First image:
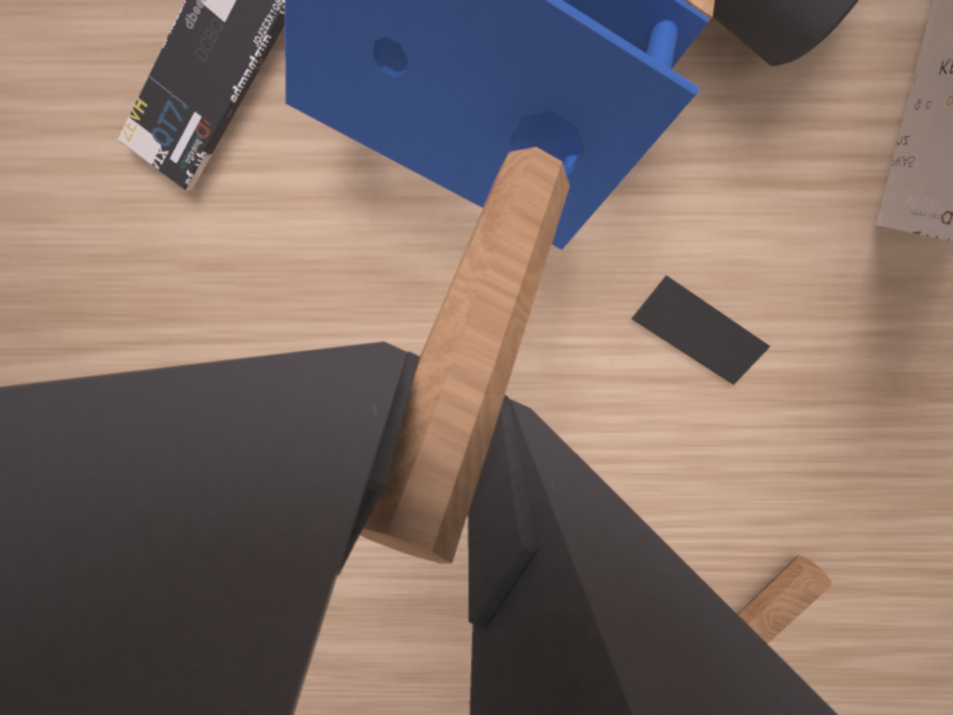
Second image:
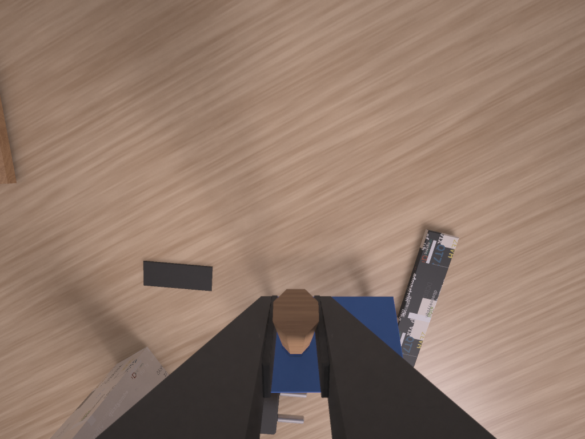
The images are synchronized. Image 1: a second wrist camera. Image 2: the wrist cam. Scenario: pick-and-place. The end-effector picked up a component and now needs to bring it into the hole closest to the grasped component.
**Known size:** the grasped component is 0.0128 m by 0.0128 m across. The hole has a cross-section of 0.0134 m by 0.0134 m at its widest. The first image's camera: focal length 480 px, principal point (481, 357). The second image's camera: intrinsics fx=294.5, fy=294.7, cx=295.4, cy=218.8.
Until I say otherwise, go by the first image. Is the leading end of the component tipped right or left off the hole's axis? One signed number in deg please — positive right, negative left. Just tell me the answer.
0

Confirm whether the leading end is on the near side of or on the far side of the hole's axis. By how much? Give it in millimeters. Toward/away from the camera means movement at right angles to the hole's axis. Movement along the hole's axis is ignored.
0.0 mm

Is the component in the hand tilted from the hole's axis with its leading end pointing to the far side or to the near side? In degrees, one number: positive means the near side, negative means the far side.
0
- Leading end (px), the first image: (533, 179)
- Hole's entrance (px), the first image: (546, 146)
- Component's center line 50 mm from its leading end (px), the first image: (446, 413)
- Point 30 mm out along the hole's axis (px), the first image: (505, 256)
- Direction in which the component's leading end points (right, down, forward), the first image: [0.29, -0.83, 0.48]
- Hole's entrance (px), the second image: (295, 341)
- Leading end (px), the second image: (295, 339)
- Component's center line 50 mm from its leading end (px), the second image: (295, 322)
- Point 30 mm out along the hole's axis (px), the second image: (295, 334)
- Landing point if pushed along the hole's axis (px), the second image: (295, 341)
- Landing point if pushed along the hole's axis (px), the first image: (545, 146)
